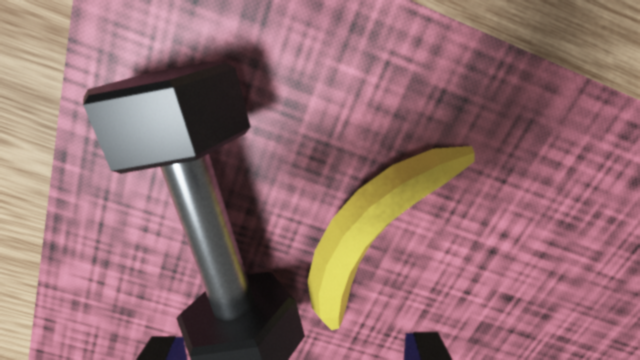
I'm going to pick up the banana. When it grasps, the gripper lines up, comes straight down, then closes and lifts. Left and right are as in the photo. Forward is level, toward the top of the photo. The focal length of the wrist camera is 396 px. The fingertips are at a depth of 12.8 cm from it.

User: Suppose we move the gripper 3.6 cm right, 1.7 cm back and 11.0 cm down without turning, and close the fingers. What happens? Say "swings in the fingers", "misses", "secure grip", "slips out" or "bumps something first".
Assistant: secure grip

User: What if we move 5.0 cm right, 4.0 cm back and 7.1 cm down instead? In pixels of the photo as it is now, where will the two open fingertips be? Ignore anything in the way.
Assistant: (332, 304) and (464, 302)
